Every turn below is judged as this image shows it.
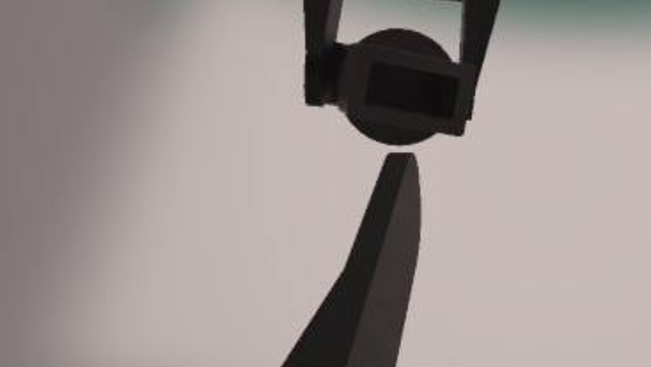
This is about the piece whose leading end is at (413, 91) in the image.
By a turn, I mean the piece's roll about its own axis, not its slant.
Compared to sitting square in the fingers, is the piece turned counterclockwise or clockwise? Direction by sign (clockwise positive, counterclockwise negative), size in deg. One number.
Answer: +6
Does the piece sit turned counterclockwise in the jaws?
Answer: no
